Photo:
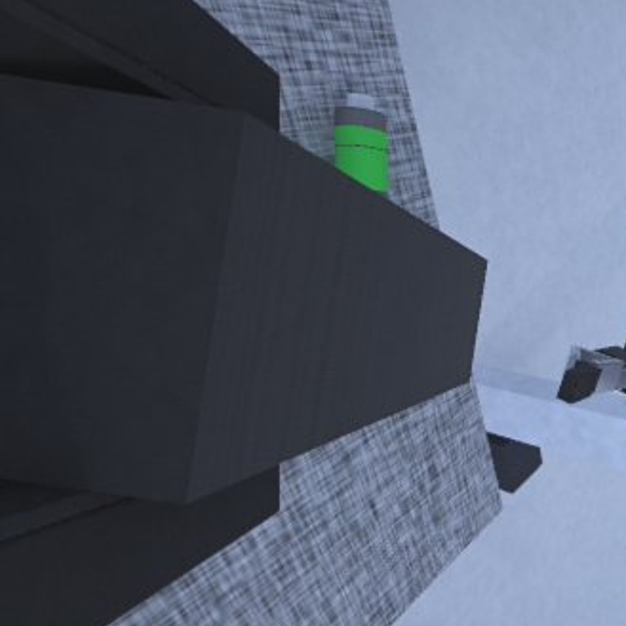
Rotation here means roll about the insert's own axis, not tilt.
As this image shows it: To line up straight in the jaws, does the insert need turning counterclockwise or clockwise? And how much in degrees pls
9° counterclockwise
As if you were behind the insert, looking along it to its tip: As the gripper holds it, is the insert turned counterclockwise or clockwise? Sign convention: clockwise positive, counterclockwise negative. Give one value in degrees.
9
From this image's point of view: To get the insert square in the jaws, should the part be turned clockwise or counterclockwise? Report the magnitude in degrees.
9° counterclockwise
